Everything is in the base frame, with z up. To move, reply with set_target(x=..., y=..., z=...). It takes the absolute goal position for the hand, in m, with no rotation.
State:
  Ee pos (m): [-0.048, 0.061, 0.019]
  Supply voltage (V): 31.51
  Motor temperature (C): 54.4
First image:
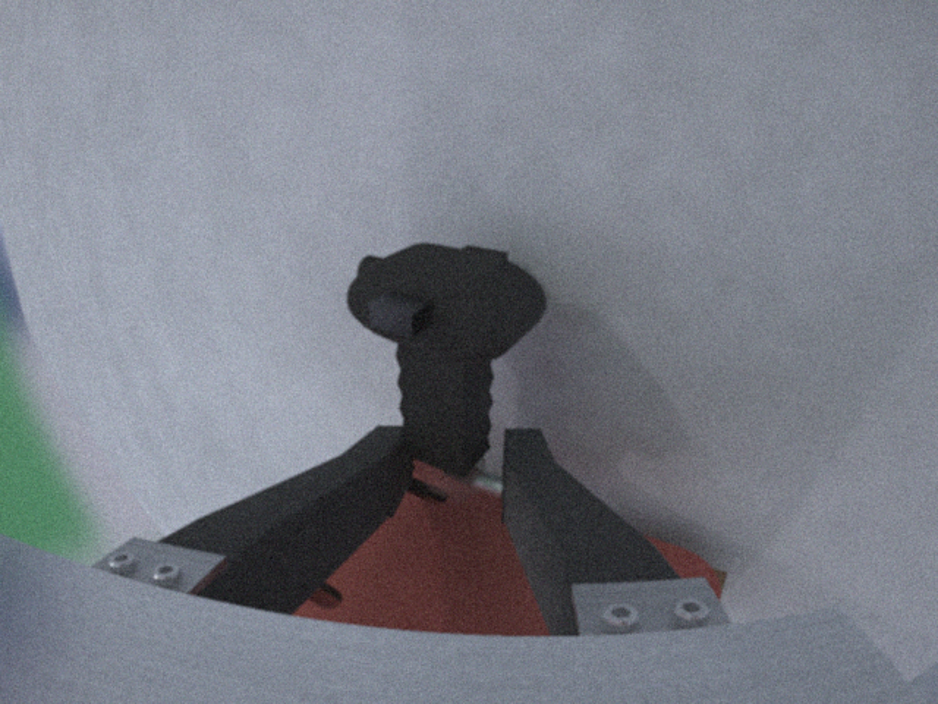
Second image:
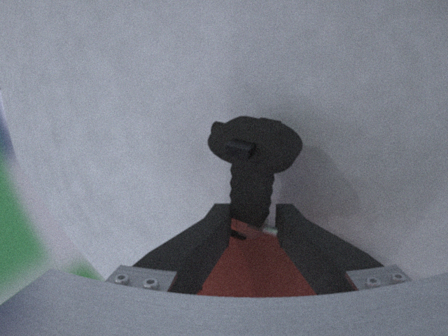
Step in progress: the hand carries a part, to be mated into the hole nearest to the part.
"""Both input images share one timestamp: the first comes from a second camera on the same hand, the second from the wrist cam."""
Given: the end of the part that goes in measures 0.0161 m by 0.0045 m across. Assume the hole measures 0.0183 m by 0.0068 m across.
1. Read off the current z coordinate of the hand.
0.019
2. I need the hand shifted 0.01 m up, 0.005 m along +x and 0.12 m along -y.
set_target(x=-0.043, y=-0.059, z=0.029)
